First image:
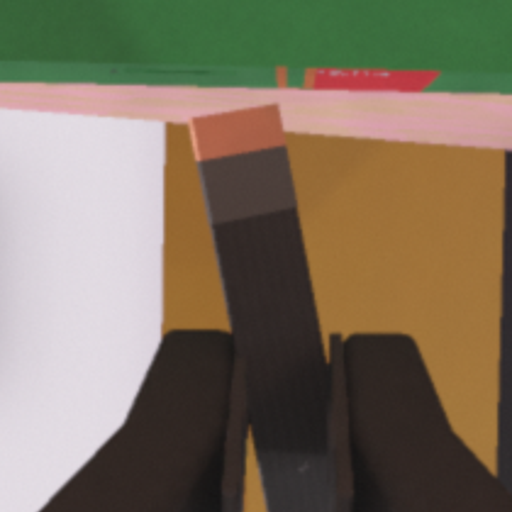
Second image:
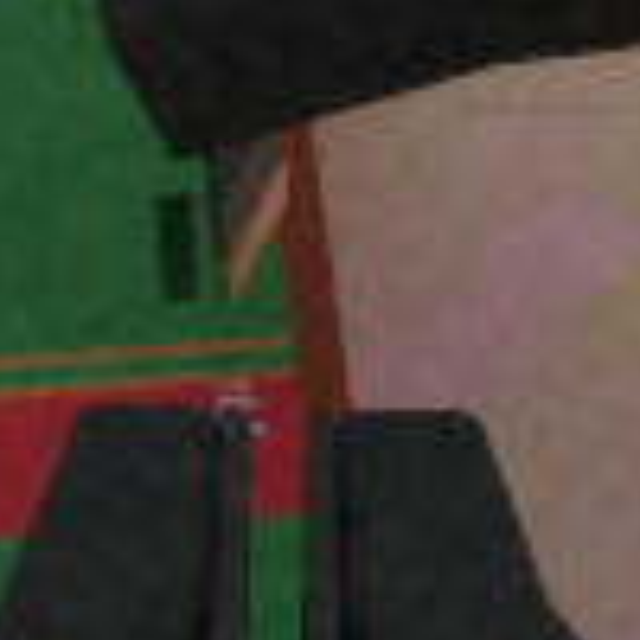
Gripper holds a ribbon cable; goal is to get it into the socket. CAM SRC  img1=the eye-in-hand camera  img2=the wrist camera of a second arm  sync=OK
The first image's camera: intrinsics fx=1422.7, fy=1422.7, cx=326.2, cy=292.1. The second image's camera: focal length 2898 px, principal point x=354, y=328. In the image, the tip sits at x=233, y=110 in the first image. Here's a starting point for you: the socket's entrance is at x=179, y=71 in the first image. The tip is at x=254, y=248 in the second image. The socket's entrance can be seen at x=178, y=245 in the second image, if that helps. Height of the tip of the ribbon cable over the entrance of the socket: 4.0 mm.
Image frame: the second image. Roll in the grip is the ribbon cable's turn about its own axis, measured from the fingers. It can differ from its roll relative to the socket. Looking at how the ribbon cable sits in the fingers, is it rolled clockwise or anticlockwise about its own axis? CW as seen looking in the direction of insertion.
Clockwise
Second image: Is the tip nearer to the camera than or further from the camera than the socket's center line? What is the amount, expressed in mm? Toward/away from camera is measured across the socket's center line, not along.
5.4 mm nearer
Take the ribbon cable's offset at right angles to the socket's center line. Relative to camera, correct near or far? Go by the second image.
Far
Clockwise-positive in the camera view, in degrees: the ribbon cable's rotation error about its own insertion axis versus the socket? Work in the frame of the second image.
27.5°
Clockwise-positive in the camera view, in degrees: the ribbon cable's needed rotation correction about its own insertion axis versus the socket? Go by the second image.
-27.5°
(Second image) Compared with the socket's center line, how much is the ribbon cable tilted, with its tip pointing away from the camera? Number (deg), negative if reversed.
12.1
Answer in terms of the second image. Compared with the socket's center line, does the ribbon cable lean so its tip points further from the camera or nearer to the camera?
Further
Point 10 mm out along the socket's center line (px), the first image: x=177, y=175
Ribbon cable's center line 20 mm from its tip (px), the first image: x=274, y=318
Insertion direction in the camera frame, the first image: [0.02, -1.00, -0.05]
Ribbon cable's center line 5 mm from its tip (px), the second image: x=249, y=198
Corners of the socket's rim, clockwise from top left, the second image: x=157, y=195, x=190, y=192, x=199, y=297, x=165, y=300
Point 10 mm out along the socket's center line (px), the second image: x=169, y=122
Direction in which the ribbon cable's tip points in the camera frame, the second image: [0.03, 0.59, 0.81]
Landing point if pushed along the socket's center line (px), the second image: x=256, y=296
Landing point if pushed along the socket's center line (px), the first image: x=234, y=68
